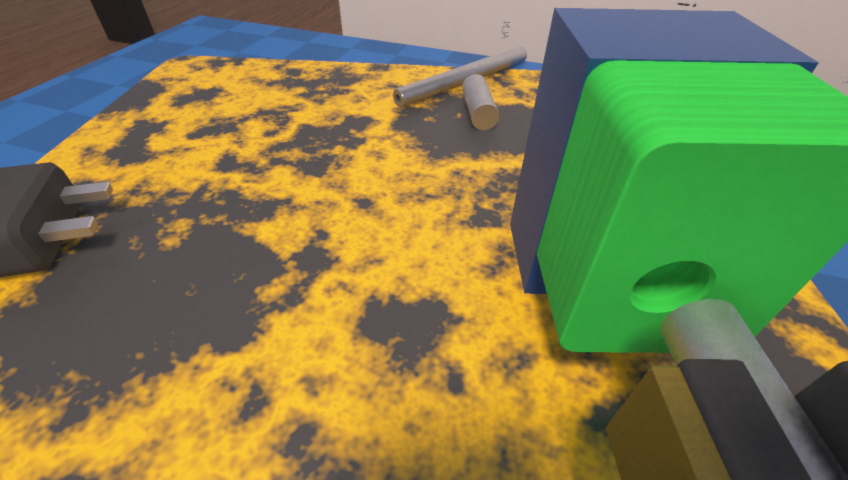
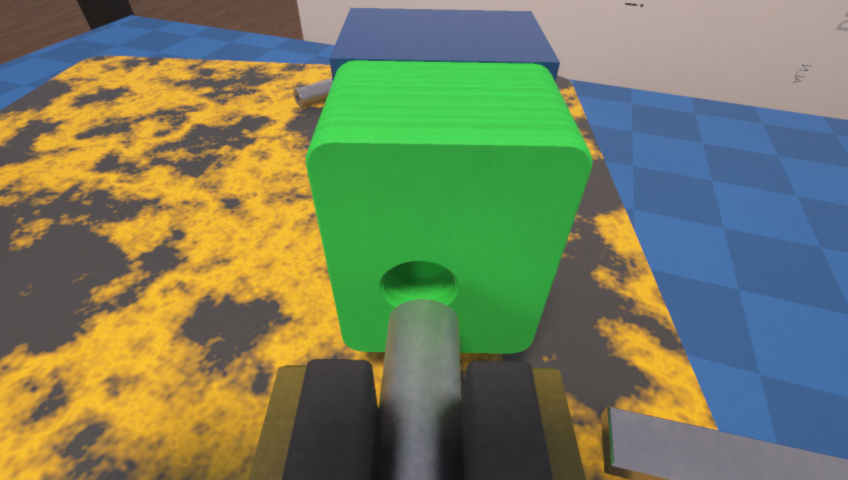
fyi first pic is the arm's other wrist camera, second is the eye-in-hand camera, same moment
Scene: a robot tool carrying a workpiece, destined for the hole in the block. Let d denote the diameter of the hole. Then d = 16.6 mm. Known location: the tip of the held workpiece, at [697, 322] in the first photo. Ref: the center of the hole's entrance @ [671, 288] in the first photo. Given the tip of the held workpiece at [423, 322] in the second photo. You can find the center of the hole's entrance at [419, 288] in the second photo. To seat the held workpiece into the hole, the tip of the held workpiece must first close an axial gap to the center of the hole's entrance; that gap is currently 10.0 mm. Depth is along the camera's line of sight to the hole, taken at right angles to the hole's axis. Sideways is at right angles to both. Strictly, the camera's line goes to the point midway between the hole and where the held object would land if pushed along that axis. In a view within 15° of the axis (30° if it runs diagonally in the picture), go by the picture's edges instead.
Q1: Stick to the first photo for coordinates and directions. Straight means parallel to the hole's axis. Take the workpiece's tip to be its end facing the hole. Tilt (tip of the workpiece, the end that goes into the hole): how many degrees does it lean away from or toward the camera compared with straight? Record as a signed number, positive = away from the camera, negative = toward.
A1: 3°
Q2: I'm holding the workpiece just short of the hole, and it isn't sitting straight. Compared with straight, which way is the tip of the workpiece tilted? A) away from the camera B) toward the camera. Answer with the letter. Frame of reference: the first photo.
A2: A
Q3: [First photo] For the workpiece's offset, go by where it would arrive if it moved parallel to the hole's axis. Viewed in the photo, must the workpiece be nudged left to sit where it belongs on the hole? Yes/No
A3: Yes
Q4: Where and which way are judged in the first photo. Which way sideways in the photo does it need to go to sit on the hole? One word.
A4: left
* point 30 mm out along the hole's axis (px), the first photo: [739, 417]
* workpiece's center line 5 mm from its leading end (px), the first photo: [708, 342]
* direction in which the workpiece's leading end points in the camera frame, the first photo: [0.03, -0.66, 0.75]
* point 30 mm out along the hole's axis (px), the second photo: [417, 417]
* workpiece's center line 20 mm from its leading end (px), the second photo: [420, 412]
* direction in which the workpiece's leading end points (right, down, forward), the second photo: [0.03, -0.66, 0.75]
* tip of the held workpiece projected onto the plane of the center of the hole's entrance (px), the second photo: [423, 286]
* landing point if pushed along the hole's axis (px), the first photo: [677, 286]
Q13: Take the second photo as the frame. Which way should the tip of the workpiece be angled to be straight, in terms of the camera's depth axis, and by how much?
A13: Toward the camera, 3°
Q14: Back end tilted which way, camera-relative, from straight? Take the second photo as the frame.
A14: Toward the camera.
